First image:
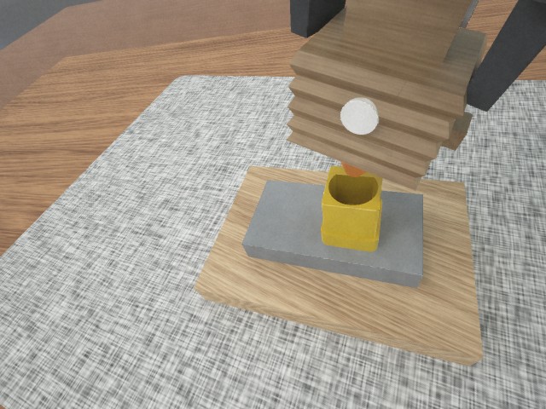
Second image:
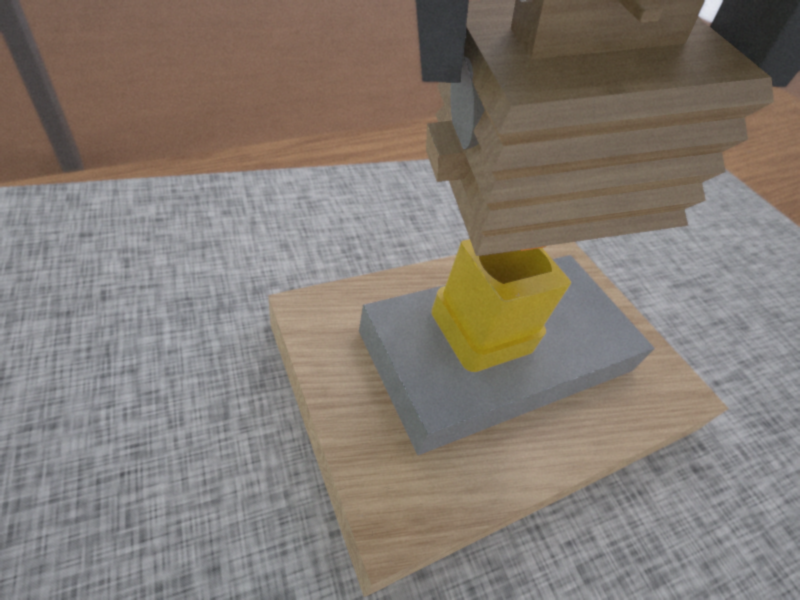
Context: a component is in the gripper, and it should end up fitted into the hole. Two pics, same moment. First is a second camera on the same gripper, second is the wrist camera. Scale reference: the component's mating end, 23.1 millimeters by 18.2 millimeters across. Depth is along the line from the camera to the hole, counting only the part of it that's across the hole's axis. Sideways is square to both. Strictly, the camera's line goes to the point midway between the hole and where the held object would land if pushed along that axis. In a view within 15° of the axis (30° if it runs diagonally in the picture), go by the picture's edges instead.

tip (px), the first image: [353, 170]
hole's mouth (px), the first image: [352, 186]
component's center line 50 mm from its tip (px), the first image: [384, 75]
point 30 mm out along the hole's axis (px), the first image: [354, 141]
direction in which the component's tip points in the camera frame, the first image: [0.01, 0.59, 0.81]
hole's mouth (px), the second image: [515, 261]
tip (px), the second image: [530, 242]
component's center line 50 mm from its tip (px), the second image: [578, 90]
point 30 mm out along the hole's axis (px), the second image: [552, 186]
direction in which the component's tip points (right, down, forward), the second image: [0.01, 0.59, 0.81]
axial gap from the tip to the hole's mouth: 10 mm
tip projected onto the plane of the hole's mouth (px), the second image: [518, 265]
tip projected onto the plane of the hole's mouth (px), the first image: [353, 183]
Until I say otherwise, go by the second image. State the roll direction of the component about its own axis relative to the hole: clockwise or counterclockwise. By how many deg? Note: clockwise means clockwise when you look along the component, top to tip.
clockwise, 14°
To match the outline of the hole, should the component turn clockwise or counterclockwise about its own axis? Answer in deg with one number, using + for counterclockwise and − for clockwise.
14
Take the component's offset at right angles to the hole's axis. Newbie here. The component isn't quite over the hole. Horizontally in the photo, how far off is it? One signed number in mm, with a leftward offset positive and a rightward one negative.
-2 mm
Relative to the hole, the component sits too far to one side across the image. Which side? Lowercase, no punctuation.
right
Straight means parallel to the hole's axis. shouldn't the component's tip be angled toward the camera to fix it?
yes
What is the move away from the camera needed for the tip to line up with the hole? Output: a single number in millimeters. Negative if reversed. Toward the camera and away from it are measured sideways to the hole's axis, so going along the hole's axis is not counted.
1
